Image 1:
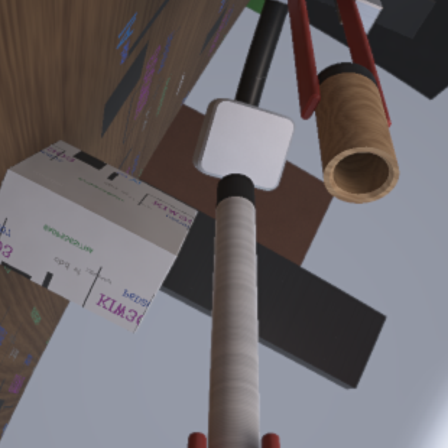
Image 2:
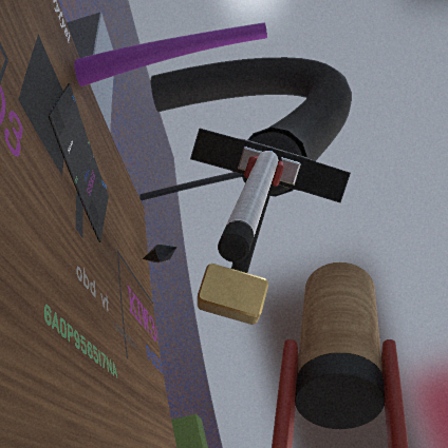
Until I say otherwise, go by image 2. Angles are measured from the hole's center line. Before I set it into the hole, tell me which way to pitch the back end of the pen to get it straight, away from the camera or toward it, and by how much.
Toward the camera by 5°

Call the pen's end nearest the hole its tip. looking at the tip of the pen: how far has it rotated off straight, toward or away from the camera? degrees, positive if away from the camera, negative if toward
-5°

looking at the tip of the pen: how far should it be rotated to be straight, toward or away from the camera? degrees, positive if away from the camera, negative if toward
+5°

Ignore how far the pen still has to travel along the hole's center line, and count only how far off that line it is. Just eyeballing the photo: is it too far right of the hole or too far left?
It's too far left.

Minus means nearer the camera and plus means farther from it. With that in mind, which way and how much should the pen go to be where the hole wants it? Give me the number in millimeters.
+5.6 mm

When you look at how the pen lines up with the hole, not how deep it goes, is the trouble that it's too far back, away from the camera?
No

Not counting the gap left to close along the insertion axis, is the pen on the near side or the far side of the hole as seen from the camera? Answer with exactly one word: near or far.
near
